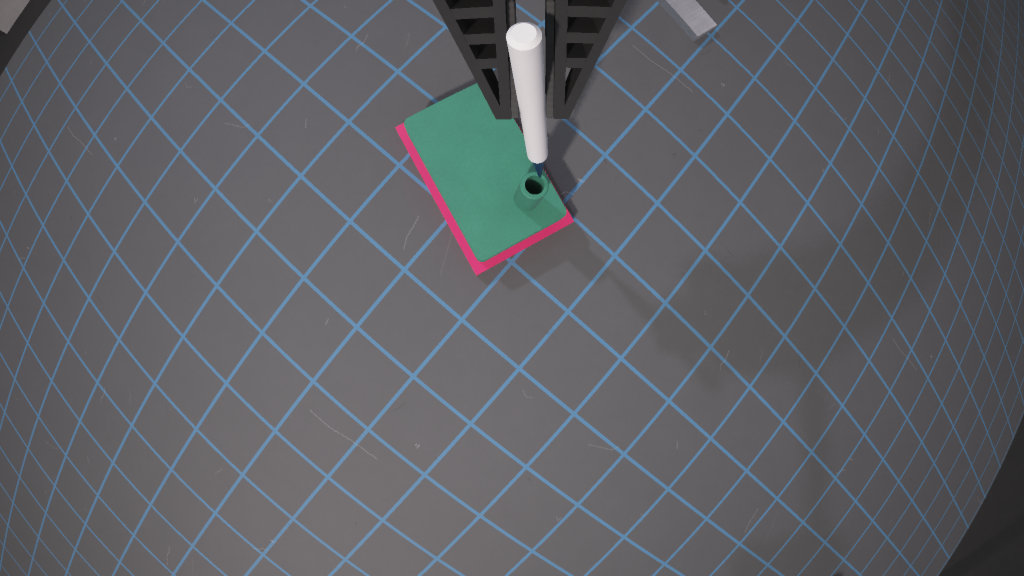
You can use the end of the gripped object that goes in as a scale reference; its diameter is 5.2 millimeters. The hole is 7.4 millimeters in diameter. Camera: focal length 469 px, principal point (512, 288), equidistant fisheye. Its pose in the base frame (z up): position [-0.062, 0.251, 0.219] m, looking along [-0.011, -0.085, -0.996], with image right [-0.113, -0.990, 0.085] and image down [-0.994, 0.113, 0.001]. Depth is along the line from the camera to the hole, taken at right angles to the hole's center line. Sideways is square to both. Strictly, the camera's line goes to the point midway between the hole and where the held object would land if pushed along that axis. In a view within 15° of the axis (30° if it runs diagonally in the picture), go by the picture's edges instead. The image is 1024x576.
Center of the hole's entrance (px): (534, 185)
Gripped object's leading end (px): (539, 176)
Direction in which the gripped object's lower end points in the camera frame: [0.09, 0.05, 0.99]
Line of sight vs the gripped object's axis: 17 deg
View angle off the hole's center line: 15 deg
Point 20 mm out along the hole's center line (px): (542, 172)
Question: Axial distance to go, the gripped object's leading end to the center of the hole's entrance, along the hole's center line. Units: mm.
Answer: Can't tell exactly when looking along the axis: about 0 to 5 mm. A side view would help.
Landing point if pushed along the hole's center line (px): (539, 177)
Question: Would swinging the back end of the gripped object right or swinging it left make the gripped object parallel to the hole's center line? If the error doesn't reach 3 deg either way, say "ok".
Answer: Right
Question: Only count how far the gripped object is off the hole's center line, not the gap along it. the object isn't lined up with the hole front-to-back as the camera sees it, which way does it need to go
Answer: forward, toward the camera
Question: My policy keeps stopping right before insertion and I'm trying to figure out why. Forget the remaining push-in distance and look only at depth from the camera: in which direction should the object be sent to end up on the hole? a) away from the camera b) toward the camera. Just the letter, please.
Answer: b
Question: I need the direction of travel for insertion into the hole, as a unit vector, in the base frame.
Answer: [0.00, 0.00, -1.00]
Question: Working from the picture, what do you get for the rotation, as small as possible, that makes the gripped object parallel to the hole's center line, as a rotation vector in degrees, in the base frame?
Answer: [9, -4, 0]
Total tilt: 10 deg
